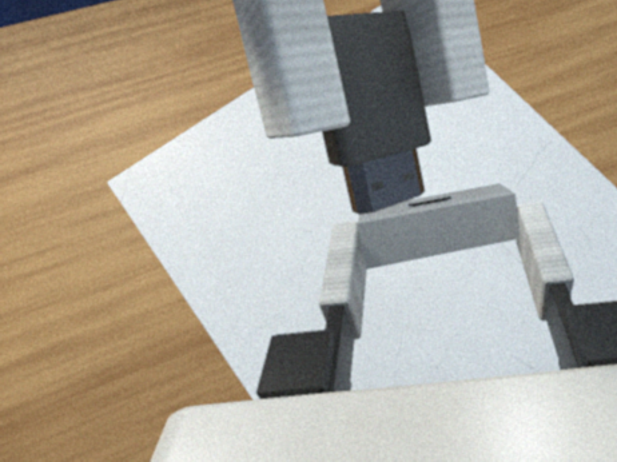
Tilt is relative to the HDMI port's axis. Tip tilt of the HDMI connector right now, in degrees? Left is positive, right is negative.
-1.8°
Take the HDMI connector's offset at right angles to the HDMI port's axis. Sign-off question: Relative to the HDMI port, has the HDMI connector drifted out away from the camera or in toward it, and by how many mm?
In toward the camera, 60 mm
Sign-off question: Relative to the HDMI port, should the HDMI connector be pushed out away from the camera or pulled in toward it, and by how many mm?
Out away from the camera, 60 mm
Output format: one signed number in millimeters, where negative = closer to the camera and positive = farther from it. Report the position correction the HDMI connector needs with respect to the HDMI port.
60
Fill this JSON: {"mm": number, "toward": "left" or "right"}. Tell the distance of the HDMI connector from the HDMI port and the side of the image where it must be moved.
{"mm": 9, "toward": "right"}
